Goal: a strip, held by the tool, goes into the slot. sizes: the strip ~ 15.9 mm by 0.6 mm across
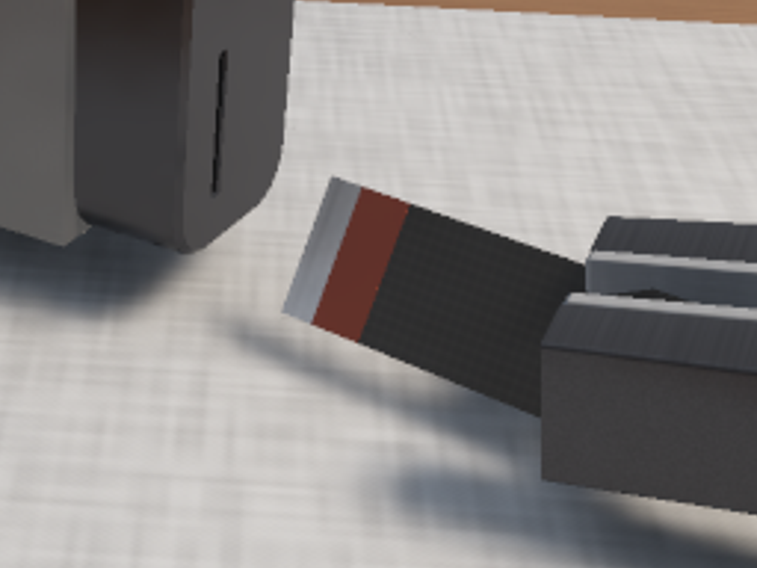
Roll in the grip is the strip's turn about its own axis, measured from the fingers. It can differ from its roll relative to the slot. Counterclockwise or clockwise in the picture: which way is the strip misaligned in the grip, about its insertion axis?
clockwise
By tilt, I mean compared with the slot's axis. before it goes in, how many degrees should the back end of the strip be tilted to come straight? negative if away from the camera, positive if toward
-7.6°
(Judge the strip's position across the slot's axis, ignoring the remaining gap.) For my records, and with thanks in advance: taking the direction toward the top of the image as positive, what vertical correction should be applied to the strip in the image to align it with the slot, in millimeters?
+10 mm
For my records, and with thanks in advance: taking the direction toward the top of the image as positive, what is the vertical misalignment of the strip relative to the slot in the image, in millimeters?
-10 mm
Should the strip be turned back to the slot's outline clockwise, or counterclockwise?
counterclockwise
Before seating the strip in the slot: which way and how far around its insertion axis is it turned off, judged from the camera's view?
clockwise 29.8°
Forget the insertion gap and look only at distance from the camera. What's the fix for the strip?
Move it toward the camera.
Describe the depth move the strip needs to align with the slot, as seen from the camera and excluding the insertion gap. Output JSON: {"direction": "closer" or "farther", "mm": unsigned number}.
{"direction": "closer", "mm": 5}
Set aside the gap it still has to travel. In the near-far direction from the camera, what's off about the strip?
It's too far from the camera.
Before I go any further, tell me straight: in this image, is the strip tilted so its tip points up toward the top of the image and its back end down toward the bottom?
Yes
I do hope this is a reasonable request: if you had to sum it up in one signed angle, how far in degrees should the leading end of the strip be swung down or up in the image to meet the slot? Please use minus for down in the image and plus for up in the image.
-3.5°
